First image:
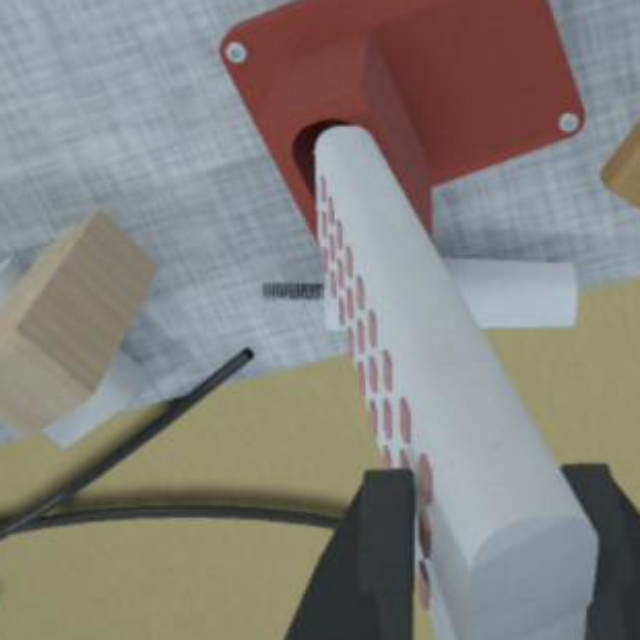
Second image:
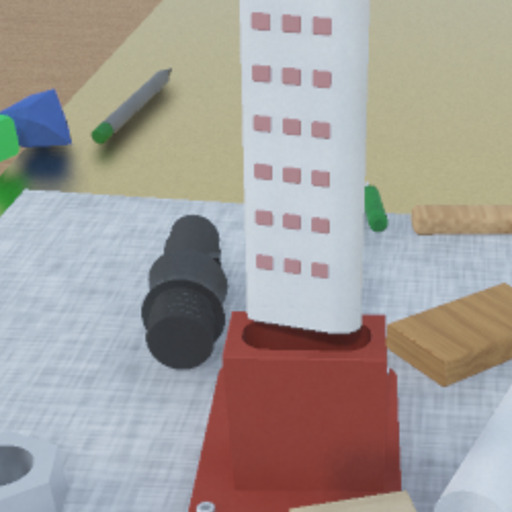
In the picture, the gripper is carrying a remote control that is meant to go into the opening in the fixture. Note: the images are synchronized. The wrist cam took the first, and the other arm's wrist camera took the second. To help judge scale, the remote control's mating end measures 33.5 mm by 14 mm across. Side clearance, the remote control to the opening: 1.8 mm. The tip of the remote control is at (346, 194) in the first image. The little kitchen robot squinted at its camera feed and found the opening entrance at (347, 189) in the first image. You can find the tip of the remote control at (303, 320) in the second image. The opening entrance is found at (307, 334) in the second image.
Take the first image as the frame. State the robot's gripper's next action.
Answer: Swing the remote control's tail end 12 deg left and 6 deg away from the camera, pivoting on its tip. Twist it 23 deg counterclockwise, as seen from its tail end. Then slide it straight in.

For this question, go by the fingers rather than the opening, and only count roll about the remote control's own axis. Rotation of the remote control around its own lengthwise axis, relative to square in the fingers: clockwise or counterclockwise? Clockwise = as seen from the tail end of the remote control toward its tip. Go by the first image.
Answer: Clockwise

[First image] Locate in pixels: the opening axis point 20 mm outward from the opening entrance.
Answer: (341, 228)

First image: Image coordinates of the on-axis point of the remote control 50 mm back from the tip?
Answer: (386, 291)

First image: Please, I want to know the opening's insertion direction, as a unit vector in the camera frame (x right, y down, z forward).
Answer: [-0.03, -0.46, 0.89]

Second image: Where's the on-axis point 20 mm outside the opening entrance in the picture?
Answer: (304, 271)

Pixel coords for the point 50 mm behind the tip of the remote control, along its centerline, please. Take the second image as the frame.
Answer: (304, 137)

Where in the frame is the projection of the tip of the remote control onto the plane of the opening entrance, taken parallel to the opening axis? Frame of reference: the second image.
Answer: (304, 333)

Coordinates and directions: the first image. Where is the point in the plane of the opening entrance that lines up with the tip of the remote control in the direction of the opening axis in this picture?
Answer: (347, 186)

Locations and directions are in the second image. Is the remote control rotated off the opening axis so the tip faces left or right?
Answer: Left

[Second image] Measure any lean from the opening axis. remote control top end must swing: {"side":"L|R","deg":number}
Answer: {"side":"L","deg":2}
